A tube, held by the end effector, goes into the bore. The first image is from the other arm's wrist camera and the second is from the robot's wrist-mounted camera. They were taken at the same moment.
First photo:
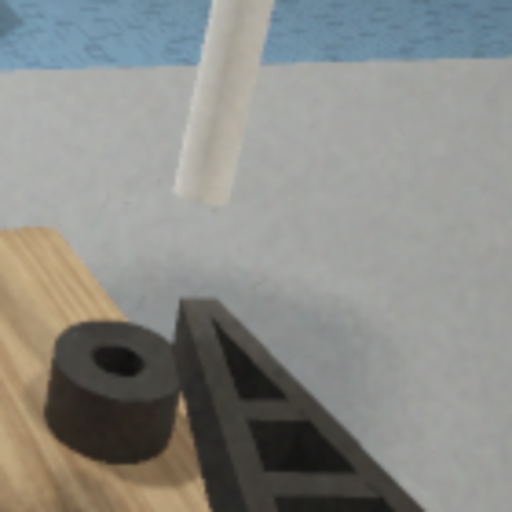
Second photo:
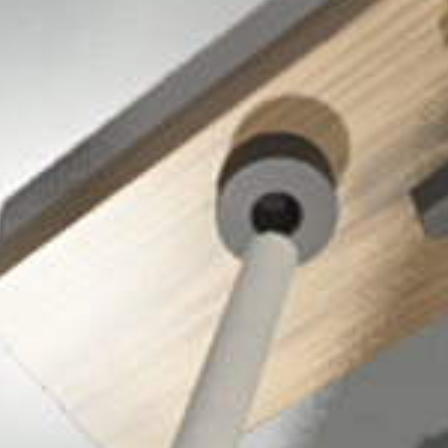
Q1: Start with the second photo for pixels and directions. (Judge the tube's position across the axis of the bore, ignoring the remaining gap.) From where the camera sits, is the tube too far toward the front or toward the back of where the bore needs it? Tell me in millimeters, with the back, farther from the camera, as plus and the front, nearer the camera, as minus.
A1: -7 mm

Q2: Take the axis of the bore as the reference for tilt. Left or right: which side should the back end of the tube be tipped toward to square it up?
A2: Right

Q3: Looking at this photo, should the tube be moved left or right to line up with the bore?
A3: It should be moved right.
